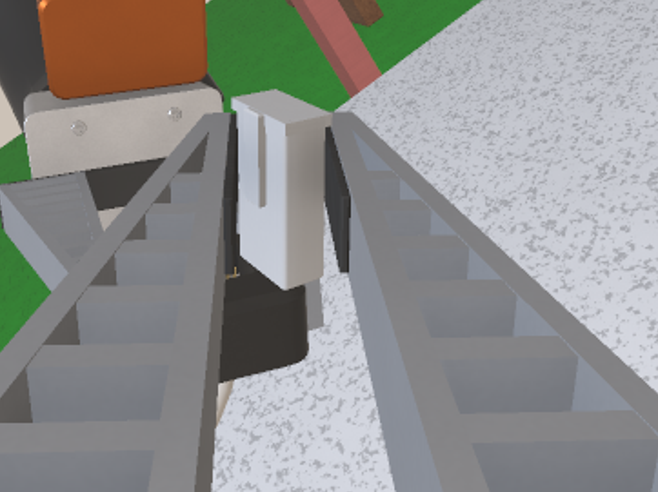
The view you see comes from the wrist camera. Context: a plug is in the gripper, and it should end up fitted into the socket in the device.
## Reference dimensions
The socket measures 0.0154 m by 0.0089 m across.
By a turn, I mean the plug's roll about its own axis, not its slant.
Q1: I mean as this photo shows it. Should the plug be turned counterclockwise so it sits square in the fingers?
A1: no

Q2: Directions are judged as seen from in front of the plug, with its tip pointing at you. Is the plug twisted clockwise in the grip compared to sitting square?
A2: yes

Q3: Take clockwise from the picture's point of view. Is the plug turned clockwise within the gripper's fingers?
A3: no
